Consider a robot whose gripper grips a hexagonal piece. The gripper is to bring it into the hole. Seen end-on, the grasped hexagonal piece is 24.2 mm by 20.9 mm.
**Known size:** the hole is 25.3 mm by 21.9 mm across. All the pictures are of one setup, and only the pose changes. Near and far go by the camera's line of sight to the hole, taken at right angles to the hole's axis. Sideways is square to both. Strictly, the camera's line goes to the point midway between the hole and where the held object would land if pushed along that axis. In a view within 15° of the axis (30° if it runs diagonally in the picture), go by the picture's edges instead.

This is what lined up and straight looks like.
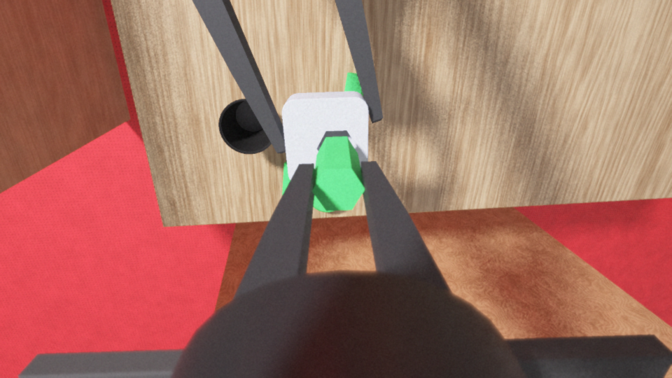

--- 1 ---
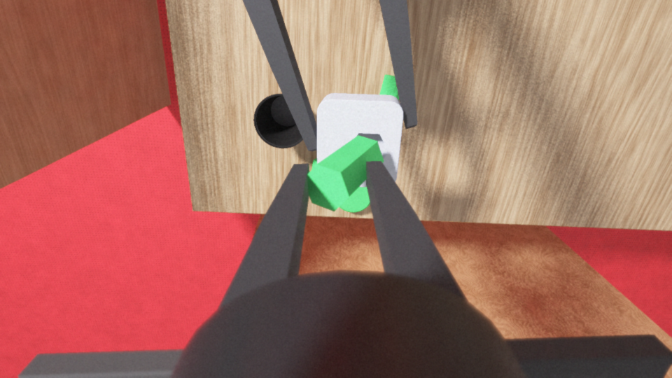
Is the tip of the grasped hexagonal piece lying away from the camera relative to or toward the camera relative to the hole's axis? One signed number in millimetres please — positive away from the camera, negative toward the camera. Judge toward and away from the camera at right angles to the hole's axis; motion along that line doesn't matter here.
-1.8
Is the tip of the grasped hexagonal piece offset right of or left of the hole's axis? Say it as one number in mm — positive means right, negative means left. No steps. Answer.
-2.0
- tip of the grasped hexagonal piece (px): (364, 155)
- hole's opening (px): (368, 150)

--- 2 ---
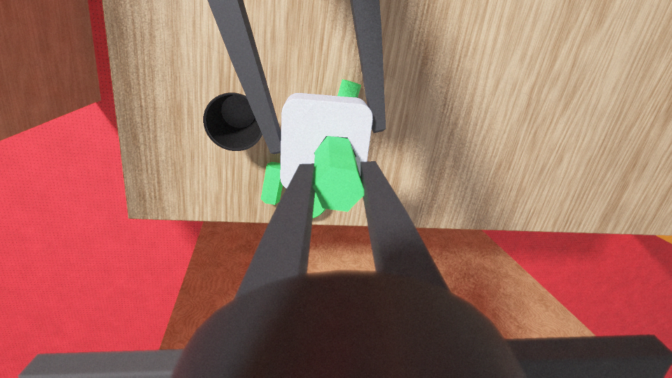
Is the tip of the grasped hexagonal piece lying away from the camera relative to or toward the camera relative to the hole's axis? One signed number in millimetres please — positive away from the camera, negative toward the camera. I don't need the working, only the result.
-0.3
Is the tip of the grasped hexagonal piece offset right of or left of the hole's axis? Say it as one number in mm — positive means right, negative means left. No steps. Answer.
0.0
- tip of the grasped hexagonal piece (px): (335, 154)
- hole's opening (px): (335, 154)

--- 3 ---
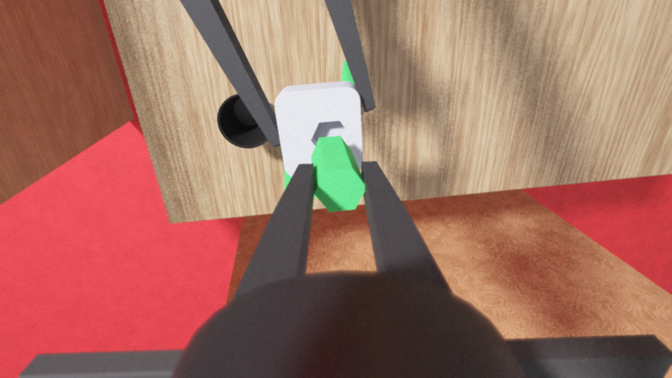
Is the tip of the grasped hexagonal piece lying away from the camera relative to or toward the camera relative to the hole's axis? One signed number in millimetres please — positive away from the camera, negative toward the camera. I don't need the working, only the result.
4.0
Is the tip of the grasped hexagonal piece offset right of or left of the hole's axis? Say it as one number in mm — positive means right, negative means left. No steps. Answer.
0.3
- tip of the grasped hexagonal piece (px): (331, 153)
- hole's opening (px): (331, 138)

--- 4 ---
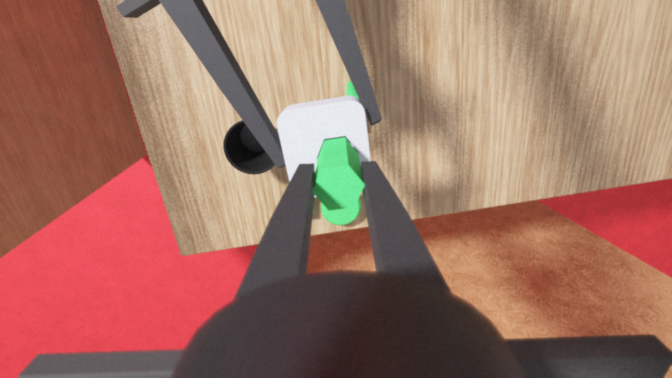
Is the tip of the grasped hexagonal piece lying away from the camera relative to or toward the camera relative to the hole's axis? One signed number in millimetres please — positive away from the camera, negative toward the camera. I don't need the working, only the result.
-0.1
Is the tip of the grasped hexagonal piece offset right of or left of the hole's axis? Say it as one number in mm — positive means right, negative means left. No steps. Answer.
0.0
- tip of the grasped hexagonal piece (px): (337, 156)
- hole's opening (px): (337, 155)

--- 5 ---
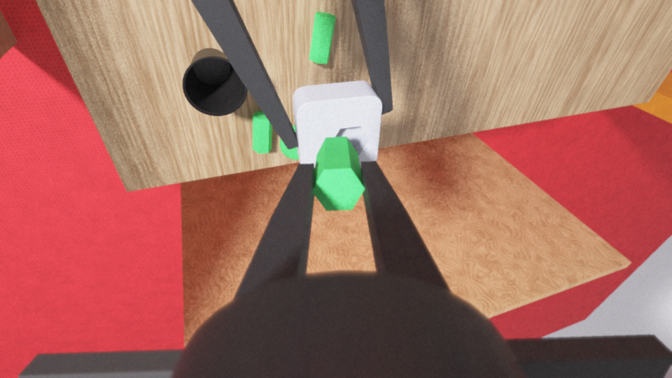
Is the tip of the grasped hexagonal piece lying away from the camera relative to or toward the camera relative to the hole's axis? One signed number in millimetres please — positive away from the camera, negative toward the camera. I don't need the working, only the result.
-6.4
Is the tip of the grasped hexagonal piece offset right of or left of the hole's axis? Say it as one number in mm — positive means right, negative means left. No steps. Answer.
-9.8
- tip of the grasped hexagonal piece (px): (337, 154)
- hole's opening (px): (349, 142)

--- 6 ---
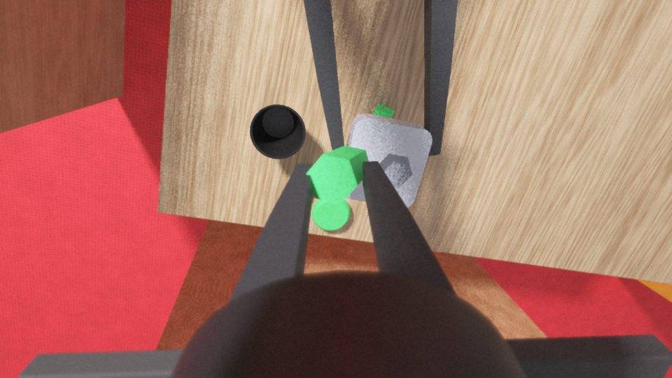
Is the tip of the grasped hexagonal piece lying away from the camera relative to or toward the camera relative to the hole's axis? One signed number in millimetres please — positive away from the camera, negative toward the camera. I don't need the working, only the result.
-21.1
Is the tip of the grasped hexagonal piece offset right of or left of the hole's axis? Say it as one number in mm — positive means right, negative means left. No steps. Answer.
-22.6
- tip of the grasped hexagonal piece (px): (351, 165)
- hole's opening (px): (394, 171)

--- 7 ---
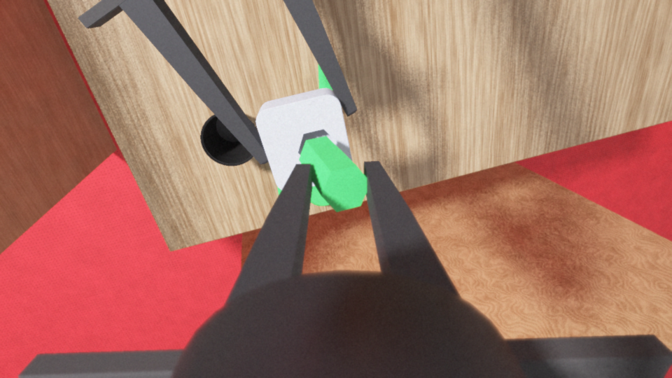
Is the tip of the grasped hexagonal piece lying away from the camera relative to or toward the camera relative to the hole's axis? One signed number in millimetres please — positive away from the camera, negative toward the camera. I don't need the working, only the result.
-0.2
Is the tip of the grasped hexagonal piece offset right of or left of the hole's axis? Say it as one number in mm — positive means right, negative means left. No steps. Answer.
0.0
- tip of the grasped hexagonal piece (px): (318, 155)
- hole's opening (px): (317, 148)
